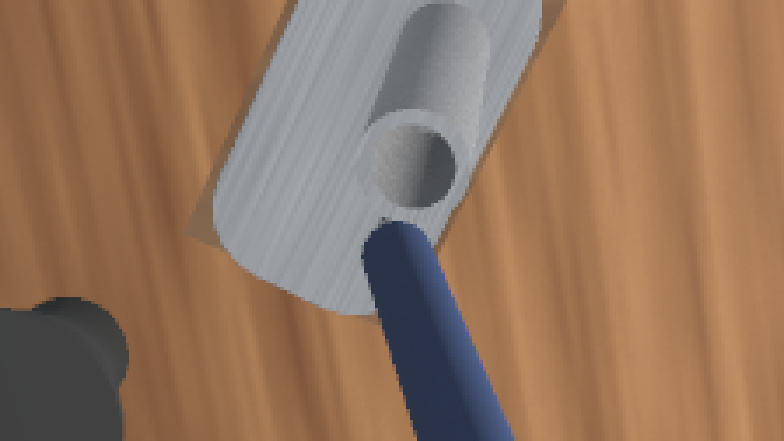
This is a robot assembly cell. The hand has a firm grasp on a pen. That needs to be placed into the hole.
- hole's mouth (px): (413,166)
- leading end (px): (383,220)
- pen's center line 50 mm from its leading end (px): (440,373)
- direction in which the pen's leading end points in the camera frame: [-0.18, -0.44, 0.88]
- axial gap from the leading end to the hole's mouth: 11.4 mm
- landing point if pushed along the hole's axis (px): (391,192)
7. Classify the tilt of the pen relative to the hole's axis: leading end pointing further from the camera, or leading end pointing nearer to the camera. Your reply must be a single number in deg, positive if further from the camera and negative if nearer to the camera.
4
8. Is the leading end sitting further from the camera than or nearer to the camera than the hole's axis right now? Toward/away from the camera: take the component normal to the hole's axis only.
further
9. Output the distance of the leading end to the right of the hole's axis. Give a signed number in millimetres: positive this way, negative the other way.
-1.6
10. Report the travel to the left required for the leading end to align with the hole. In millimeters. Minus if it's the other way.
-1.6
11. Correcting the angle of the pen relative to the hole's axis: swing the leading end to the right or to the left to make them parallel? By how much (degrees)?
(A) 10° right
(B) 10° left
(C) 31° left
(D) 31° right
A
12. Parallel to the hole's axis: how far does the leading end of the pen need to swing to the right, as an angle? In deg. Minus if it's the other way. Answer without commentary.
10
